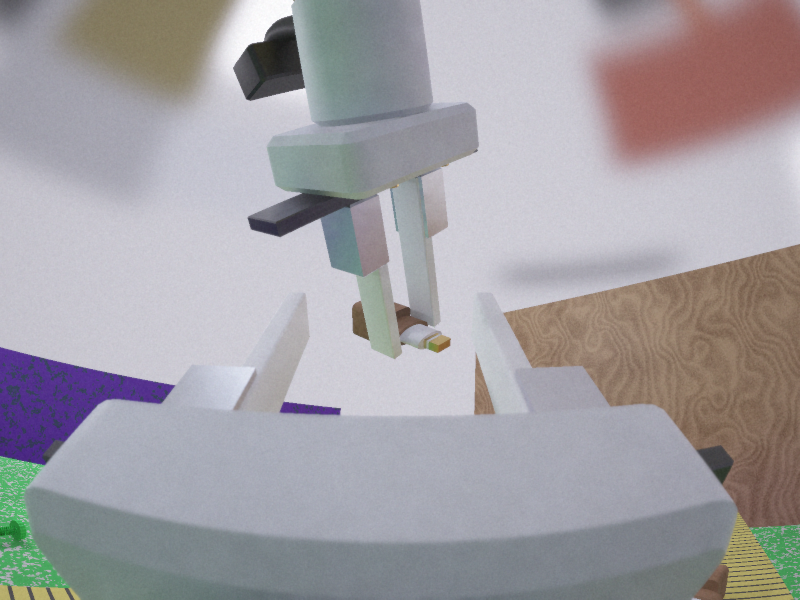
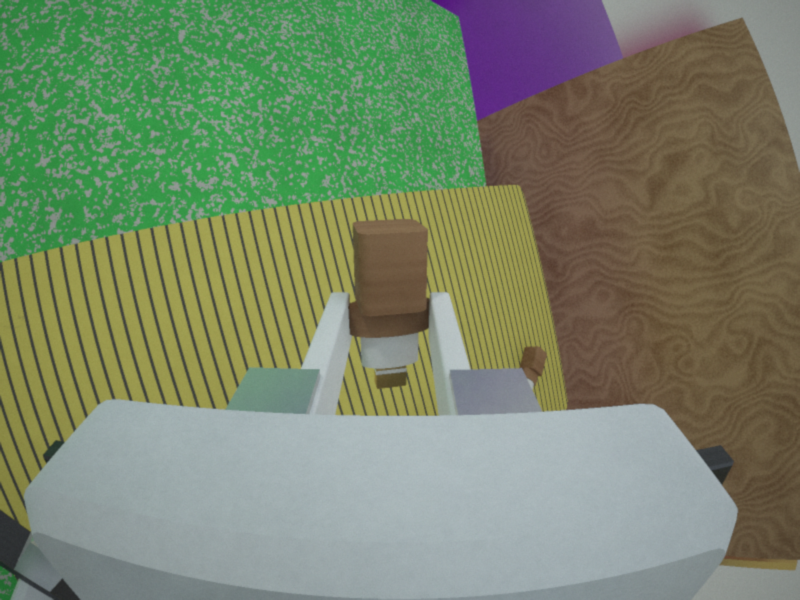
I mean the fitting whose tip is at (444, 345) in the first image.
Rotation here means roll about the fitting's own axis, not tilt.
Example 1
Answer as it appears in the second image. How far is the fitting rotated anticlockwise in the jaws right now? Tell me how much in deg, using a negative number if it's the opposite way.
13
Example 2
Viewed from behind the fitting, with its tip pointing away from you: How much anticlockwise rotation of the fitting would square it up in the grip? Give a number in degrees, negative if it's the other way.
-13
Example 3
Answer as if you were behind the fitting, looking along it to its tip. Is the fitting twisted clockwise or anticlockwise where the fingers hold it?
Anticlockwise
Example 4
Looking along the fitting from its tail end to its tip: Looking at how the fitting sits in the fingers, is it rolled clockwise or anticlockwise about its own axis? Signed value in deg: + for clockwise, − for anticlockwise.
-13
